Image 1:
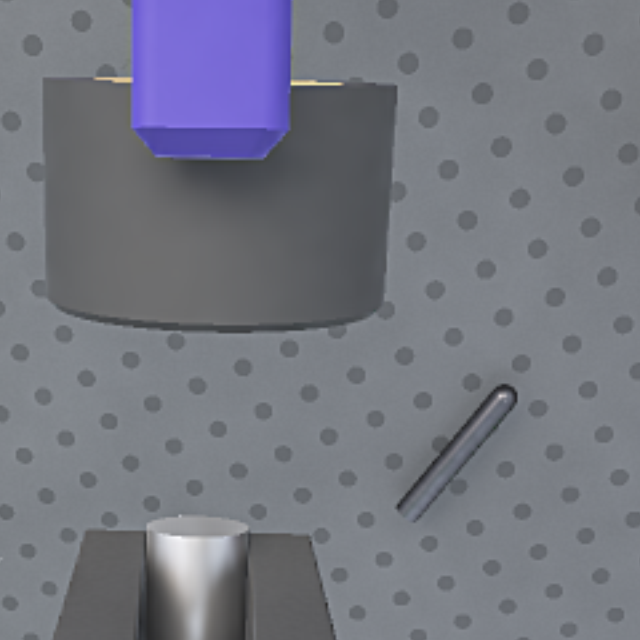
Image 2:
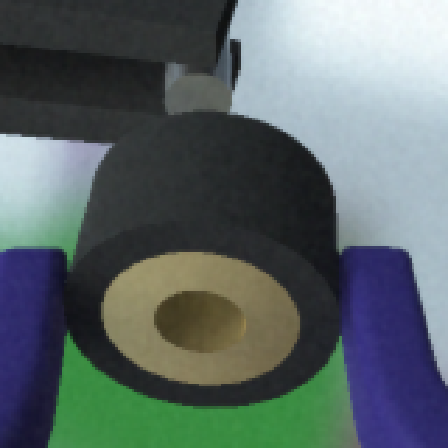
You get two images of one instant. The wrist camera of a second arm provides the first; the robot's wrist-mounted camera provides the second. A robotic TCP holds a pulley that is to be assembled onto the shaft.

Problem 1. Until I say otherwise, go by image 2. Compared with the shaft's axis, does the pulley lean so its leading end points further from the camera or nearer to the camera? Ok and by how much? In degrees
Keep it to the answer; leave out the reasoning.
0°
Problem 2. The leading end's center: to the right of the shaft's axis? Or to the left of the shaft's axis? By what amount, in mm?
right, 1.9 mm
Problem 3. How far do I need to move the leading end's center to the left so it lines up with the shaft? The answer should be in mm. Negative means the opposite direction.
1.9
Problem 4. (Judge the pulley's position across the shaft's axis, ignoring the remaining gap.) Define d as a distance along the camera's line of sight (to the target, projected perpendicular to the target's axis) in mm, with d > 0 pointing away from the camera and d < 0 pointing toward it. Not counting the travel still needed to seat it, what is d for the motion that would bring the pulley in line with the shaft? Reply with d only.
-1.1
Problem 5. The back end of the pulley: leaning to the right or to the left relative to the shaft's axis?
left
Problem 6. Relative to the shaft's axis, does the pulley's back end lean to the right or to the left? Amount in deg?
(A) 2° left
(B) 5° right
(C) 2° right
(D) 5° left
D
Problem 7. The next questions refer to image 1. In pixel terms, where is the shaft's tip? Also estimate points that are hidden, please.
[197, 526]
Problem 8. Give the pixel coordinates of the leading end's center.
[214, 304]
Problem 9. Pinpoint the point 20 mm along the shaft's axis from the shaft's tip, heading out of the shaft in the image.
[202, 315]
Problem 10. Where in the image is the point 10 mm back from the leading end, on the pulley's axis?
[217, 194]
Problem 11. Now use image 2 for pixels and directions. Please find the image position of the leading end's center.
[213, 204]
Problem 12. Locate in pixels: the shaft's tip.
[198, 101]
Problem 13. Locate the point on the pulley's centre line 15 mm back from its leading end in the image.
[203, 291]
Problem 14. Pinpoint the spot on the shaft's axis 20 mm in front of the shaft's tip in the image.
[198, 193]
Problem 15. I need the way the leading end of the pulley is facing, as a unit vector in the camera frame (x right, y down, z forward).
[0.09, -0.60, 0.79]
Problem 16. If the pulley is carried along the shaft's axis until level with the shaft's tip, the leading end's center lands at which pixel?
[211, 107]
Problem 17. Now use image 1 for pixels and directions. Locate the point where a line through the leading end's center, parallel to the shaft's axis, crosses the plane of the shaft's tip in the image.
[209, 522]
